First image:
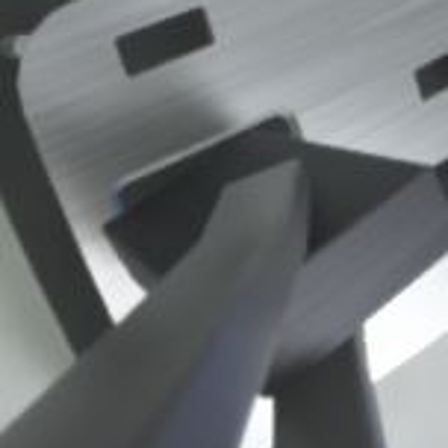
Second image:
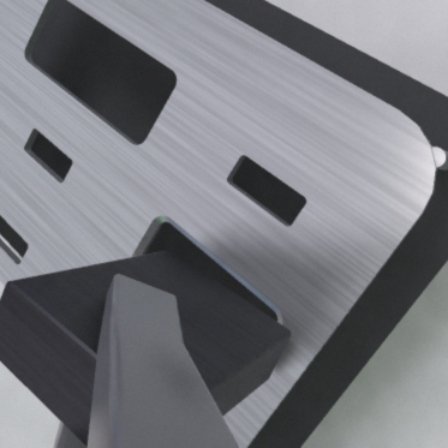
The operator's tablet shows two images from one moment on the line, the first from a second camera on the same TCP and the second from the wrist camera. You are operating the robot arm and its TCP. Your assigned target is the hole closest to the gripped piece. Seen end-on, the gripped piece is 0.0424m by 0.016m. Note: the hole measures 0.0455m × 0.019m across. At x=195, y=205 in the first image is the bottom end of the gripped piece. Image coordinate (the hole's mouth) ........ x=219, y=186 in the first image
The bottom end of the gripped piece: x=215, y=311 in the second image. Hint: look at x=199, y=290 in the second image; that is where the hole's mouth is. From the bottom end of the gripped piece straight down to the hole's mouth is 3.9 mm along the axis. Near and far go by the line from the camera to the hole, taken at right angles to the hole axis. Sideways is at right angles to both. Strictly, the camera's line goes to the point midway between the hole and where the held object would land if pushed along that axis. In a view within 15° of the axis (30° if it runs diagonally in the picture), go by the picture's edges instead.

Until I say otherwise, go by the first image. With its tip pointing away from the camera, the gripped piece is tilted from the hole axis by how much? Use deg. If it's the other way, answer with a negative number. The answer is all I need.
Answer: 0
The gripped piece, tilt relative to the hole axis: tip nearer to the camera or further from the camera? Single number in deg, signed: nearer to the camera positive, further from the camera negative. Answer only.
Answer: 0
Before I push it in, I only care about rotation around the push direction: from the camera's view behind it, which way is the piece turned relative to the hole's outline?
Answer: Counterclockwise
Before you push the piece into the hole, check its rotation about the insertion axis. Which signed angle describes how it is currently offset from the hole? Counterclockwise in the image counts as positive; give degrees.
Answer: +8°
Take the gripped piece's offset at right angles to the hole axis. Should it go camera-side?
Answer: No.
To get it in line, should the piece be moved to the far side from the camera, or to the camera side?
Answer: To the far side from the camera, 5 mm.
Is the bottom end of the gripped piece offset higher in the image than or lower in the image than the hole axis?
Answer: lower
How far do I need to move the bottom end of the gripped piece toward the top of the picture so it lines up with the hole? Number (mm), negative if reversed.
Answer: 6
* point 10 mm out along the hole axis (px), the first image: x=237, y=194
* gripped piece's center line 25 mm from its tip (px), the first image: x=242, y=229
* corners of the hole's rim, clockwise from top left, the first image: x=116, y=190, x=287, y=111, x=311, y=181, x=148, y=265
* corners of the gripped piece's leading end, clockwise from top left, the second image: x=168, y=250, x=291, y=332, x=266, y=379, x=149, y=293
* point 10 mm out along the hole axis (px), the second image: x=183, y=296
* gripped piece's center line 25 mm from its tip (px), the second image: x=169, y=331
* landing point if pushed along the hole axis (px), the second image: x=220, y=308
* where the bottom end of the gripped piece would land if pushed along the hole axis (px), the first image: x=189, y=202
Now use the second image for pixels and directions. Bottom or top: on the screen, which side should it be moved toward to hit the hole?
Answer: top
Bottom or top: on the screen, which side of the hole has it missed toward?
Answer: bottom
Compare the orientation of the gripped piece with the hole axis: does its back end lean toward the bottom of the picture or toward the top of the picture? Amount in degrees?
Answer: 0 degrees
